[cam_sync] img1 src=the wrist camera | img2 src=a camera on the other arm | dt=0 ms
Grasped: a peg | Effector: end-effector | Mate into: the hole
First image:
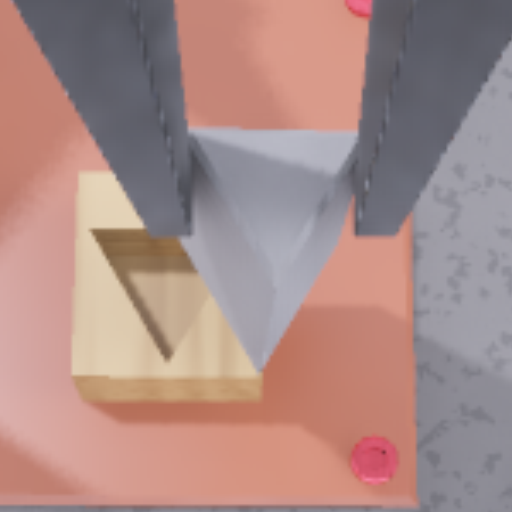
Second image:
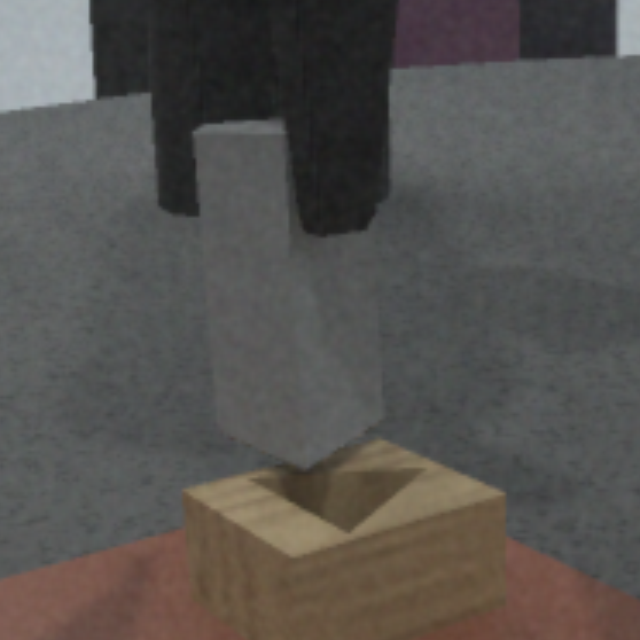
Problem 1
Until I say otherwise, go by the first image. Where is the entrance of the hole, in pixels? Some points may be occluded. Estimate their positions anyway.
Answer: [168, 273]
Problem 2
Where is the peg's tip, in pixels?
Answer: [258, 287]
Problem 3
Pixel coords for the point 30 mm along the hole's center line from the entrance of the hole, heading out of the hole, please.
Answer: [156, 184]
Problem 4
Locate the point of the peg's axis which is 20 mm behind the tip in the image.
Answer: [267, 232]
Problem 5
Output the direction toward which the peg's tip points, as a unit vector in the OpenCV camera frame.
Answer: [-0.06, 0.26, 0.96]
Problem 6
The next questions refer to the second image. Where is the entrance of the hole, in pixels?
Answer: [341, 491]
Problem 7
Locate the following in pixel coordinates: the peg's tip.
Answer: [303, 445]
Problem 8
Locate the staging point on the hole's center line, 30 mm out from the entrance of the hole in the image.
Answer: [328, 206]
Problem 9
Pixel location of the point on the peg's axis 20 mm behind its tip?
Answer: [290, 268]
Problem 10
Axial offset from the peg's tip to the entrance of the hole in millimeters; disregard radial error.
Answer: 1.7 mm
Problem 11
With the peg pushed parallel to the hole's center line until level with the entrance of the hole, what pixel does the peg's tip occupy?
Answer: [304, 459]
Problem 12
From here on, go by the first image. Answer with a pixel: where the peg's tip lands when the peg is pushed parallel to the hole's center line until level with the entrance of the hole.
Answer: [258, 291]
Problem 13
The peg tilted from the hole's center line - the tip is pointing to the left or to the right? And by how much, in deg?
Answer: 2 degrees left
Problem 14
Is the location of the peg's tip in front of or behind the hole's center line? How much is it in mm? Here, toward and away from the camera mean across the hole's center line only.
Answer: 2.9 mm in front
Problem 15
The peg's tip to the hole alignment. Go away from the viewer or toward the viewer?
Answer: Away
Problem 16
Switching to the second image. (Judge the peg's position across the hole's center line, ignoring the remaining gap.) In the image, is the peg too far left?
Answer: Yes
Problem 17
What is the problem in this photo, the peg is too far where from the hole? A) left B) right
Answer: A
